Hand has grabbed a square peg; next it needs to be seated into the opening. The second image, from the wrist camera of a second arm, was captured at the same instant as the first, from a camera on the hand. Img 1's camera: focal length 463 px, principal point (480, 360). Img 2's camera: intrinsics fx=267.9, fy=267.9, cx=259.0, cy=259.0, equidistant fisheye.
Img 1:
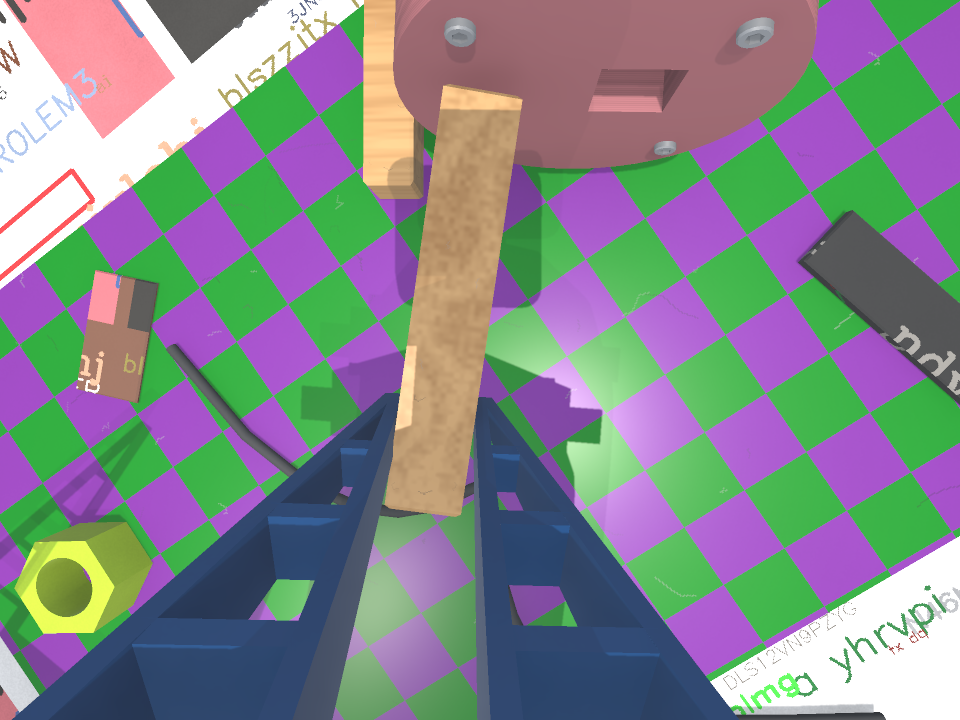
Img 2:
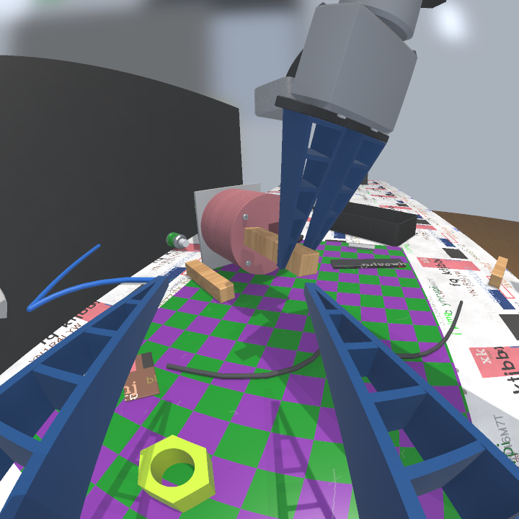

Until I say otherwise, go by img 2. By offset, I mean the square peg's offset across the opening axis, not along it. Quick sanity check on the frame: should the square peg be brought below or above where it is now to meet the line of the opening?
Above
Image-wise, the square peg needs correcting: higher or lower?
Higher
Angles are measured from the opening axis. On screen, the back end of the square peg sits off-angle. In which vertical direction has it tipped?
Down
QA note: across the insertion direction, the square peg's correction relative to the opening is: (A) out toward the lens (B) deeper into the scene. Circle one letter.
B
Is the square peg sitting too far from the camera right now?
No
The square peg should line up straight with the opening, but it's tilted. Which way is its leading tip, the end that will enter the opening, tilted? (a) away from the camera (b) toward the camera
a
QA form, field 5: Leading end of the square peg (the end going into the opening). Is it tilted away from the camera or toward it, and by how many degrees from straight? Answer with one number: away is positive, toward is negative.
5°
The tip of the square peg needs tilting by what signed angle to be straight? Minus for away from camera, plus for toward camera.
+5°
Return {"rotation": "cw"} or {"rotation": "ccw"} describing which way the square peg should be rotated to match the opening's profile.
{"rotation": "ccw"}
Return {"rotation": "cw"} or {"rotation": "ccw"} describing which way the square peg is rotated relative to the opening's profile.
{"rotation": "cw"}
